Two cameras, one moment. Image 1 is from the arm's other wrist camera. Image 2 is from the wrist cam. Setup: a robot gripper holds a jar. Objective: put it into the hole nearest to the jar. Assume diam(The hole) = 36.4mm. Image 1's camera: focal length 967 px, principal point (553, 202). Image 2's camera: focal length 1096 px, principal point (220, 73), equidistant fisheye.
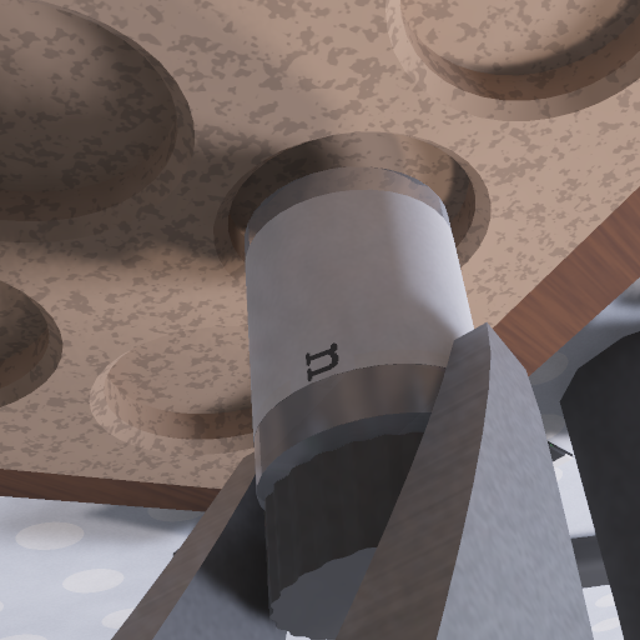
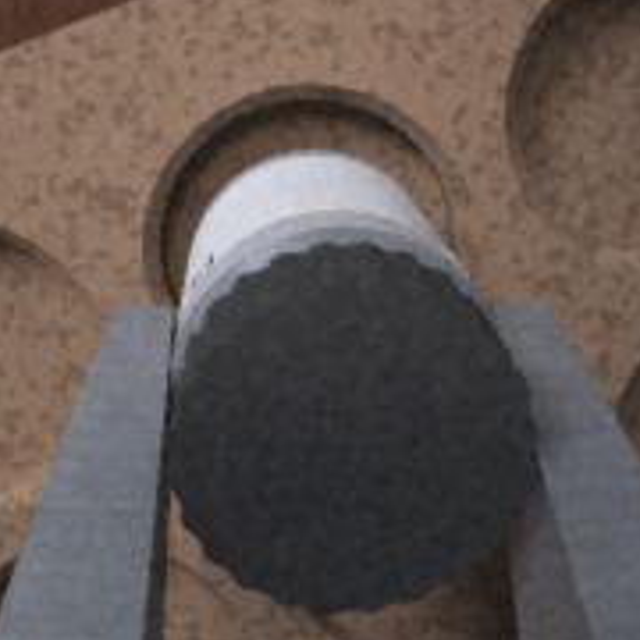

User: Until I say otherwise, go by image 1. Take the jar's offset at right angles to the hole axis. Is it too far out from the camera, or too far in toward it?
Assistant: Too far in toward the camera, 1.4 mm.

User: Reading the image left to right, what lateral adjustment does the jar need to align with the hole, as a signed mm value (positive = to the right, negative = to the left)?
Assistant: +1.3 mm
